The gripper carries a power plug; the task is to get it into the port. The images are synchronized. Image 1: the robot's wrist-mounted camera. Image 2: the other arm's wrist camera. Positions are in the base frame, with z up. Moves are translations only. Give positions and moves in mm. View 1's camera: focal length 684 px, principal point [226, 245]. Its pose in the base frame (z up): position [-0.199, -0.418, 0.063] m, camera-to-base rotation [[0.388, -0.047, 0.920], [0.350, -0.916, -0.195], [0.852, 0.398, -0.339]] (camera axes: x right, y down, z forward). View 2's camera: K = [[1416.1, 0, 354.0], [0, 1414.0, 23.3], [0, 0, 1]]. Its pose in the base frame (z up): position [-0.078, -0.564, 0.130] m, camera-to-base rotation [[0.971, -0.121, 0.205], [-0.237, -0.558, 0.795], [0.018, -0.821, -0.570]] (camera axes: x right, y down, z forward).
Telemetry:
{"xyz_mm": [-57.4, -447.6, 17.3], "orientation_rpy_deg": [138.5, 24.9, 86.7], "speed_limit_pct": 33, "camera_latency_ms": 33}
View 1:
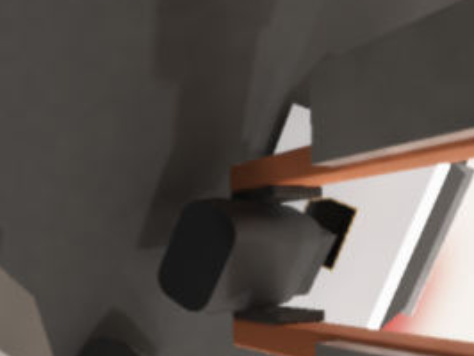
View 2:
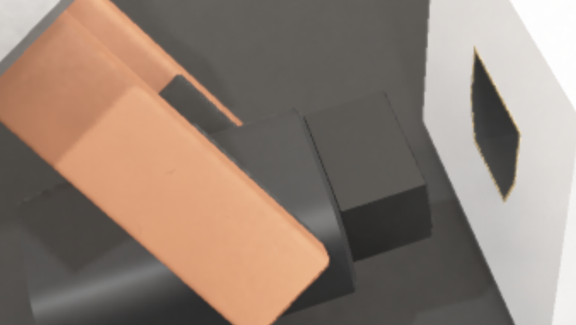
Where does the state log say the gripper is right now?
[-57.4, -447.6, 17.3]
